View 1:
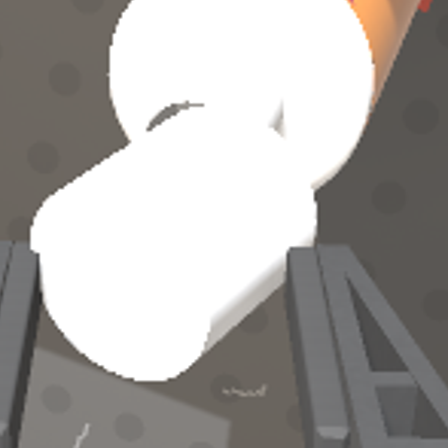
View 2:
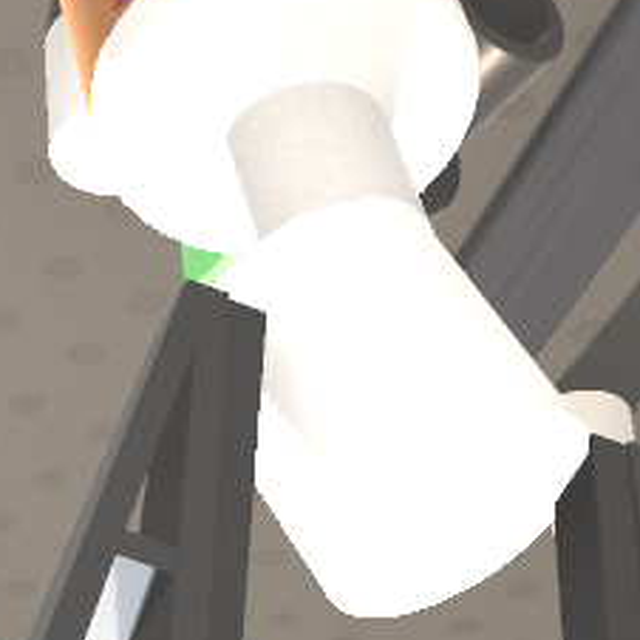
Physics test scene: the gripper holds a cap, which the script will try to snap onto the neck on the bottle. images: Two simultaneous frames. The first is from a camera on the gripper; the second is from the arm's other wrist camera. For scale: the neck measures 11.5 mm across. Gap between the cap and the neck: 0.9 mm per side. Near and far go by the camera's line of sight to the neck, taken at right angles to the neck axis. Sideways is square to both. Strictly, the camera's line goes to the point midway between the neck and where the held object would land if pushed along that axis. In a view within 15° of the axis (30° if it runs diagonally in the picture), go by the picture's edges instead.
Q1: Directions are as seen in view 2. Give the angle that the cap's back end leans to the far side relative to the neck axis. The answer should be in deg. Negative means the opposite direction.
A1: 9
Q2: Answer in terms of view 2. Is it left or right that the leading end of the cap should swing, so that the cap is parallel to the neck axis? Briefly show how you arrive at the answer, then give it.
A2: Leading end at (306, 303)
10 mm back along its center line: (393, 423)
If it were straight, that would be at (347, 426)
The difference has a component of 43.6 px right
At about 17.77 px/mm, that's 43.6 / 17.77 = 2.5 mm
Its back end leans asin(2.5 / 10) = 14° that way, so its leading end points left
Answer: Right
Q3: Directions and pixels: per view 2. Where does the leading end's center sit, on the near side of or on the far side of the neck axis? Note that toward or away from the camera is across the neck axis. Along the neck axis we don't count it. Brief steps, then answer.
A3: View 2: leading end at (306, 303), neck at (347, 266)
View 1: leading end at (230, 197), neck at (193, 151)
Let g be the gap along the axis, d the offset away from view 2's camera, and s the offset to the right in view 2
s ≈ -3.1 mm
In view 2 it looks 1.2 mm out along the axis: 0.72 g + 0.69 d + 0.01 s = 1.2
In view 1 it looks 4.9 mm across the axis (right is positive): -0.93 d - 0.37 s = 4.9
Solving: g = 5.6 mm, d = -4.0 mm
Answer: Near side
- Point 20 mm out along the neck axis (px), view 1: (124, 254)
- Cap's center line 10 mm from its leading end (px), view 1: (166, 246)
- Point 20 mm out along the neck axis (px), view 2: (434, 510)
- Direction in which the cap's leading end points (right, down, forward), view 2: [-0.44, -0.66, 0.61]
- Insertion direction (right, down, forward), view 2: [-0.17, -0.66, 0.73]
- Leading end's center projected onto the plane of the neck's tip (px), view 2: (285, 239)
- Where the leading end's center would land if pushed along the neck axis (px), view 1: (246, 170)
